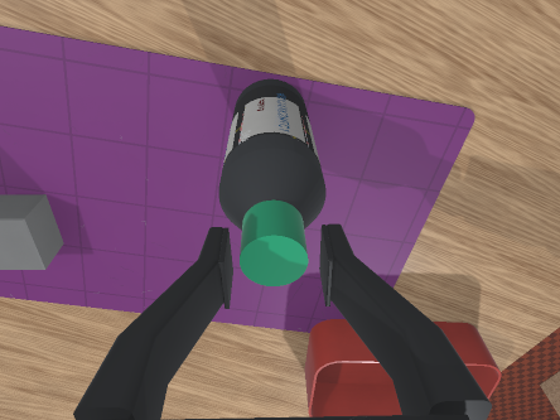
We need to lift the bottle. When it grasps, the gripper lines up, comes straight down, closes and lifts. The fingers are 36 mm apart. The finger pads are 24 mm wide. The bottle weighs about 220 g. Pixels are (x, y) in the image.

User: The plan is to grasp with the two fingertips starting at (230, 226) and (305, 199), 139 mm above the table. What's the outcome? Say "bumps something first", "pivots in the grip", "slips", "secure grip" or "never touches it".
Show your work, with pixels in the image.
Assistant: Way in: clear.
The fingers overlap it by 21 mm from their tips.
Width at the pads: 27 mm
Once gripped, the pads press on it head-on.
Weight: about 220 g
Center of mass: (271, 155), 7 mm horizontally from the middle of where it's gripped
The pads can hold that.
Answer: secure grip
